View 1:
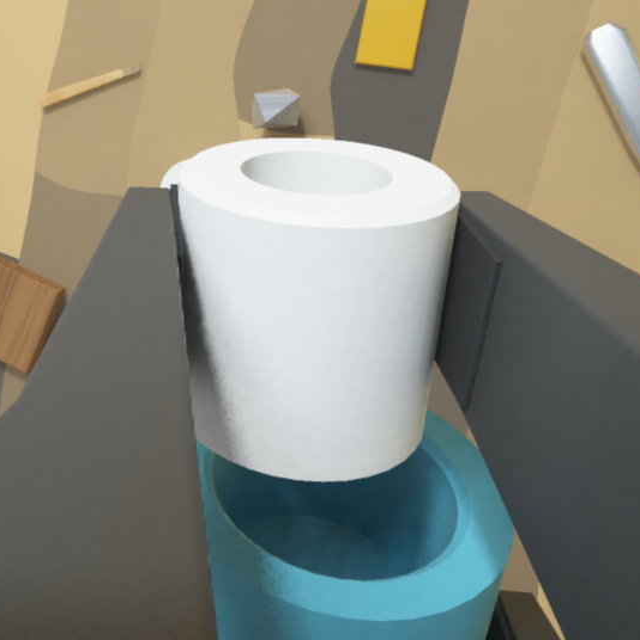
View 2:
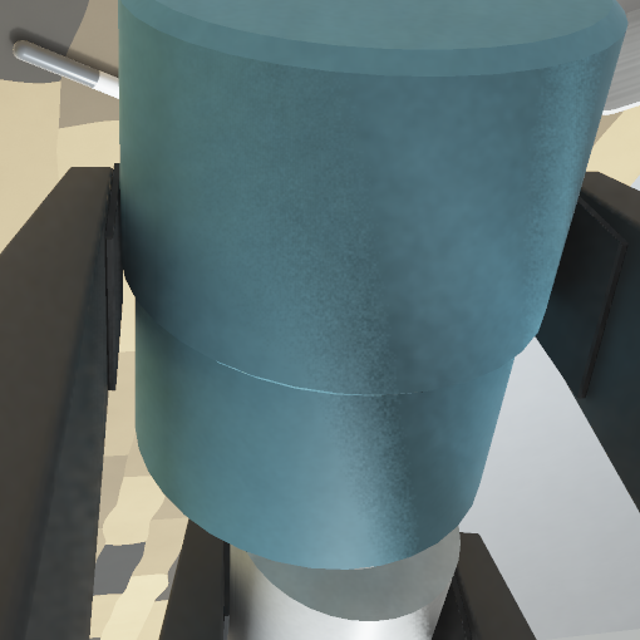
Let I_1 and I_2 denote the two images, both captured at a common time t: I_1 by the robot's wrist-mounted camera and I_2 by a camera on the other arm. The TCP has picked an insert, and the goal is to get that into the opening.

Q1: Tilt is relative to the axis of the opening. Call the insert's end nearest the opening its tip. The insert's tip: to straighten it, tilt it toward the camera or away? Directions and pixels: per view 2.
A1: Away, by 5°.
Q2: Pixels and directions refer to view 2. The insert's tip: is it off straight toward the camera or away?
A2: Toward, by 5°.
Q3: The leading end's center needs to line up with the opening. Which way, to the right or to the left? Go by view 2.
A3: left
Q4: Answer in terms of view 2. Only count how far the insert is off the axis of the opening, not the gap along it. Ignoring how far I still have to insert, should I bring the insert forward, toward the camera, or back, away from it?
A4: I should bring it back.
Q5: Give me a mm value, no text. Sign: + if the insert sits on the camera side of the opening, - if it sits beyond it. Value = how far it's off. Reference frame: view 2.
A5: 0.8
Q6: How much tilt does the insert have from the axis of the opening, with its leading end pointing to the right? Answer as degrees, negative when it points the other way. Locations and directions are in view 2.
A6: +1
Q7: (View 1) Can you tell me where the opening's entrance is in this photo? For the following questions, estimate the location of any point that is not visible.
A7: (331, 474)
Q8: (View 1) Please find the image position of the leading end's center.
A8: (294, 401)
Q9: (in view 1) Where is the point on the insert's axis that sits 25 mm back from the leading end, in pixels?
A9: (312, 198)
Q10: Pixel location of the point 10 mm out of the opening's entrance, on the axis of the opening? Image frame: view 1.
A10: (341, 410)
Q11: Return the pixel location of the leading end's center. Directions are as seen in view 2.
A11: (343, 512)
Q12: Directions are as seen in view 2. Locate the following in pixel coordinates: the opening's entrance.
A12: (302, 422)
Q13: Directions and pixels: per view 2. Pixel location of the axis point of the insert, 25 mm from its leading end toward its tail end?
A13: (321, 620)
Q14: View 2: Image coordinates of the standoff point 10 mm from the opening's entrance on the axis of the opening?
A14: (295, 480)
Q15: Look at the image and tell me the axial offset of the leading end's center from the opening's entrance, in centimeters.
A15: 1.28 cm
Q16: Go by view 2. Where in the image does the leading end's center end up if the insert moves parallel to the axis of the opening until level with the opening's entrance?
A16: (356, 438)
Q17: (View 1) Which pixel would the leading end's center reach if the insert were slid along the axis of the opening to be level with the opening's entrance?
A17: (284, 485)
